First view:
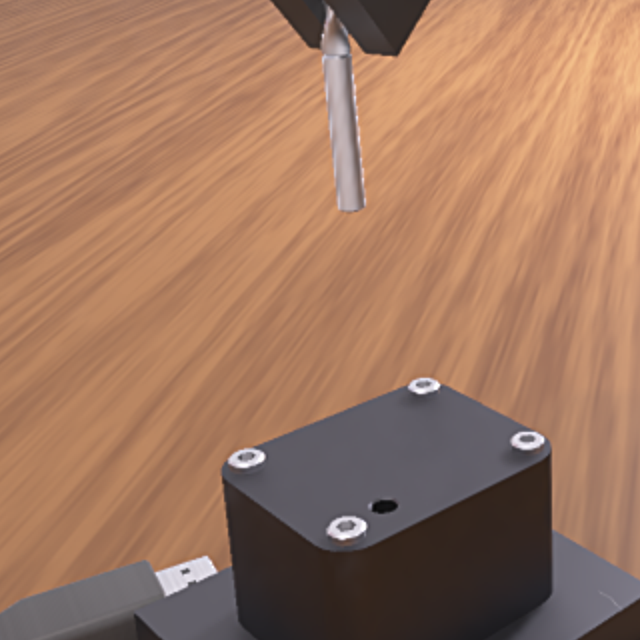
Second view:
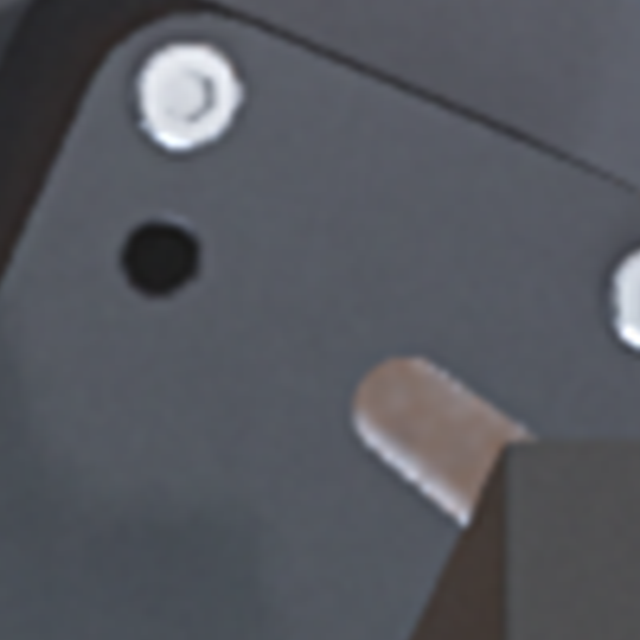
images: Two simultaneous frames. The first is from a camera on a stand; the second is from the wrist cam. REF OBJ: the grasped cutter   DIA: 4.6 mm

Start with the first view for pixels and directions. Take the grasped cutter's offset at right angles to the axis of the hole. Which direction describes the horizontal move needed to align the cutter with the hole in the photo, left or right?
Right
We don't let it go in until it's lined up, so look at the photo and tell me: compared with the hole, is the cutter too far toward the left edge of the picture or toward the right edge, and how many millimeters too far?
Toward the left edge, 2.1 mm
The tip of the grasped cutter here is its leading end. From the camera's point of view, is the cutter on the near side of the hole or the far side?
The near side.
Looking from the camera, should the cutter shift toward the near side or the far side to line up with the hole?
Far side
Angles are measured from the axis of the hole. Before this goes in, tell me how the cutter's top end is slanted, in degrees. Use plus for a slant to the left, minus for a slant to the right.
+2°
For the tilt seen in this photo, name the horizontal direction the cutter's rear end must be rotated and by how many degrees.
Right, 2°
